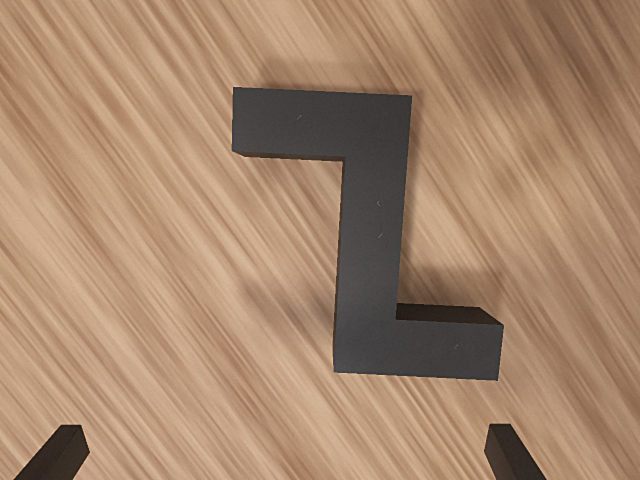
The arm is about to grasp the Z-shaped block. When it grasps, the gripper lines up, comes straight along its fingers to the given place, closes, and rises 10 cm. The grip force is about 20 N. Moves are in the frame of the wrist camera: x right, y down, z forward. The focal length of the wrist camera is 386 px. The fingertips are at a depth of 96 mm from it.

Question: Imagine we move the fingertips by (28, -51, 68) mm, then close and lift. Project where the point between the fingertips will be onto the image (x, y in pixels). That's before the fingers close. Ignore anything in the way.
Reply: (365, 237)

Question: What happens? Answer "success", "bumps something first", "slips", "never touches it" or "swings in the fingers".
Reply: success

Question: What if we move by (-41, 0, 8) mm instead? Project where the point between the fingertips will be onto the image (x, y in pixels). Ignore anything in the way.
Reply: (136, 422)

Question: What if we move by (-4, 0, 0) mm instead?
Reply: (267, 438)

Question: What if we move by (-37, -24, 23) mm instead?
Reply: (170, 322)

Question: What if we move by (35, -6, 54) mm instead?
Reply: (388, 352)

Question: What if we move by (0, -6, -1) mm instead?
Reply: (284, 417)
